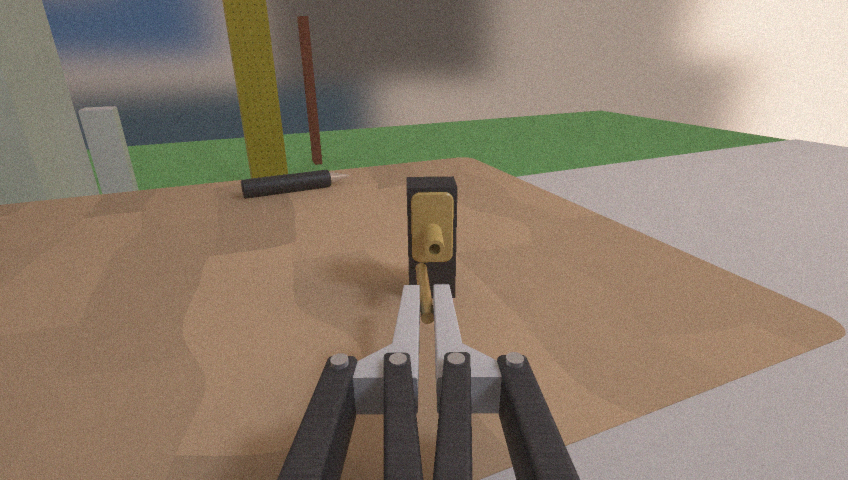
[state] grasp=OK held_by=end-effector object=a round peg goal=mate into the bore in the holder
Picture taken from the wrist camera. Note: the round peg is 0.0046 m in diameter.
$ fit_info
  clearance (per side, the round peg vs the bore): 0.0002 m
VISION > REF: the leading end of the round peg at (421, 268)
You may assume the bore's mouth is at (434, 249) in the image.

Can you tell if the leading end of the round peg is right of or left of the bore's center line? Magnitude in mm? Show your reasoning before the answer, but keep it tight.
Tip at (421, 268), bore at (434, 249)
Gap along the axis ≈ 6.2 mm
Pushed straight in, it lands at (420, 261)
Its miss has a component of 15.1 px left
Scale that way ≈ 2.36 px/mm
Offset = 15.1 / 2.36 = 6.4 mm
Answer: left, 6.4 mm
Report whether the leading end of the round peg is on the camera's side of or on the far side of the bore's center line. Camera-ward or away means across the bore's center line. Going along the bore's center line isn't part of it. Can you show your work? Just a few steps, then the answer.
Tip at (421, 268), bore at (434, 249)
Gap along the axis ≈ 6.2 mm
Pushed straight in, it lands at (420, 261)
Its miss has a component of 10.7 px away from the camera
Scale that way ≈ 2.13 px/mm
Offset = 10.7 / 2.13 = 5.0 mm
Answer: far side
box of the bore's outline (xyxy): [428, 243, 440, 254]
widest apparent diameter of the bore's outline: 12 px
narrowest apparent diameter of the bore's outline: 11 px
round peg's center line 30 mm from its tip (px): (426, 306)
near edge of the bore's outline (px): (434, 243)
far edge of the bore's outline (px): (435, 254)
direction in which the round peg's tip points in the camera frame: [-0.07, -0.38, 0.92]
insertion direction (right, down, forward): [-0.04, -0.38, 0.92]
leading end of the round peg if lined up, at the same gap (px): (435, 255)
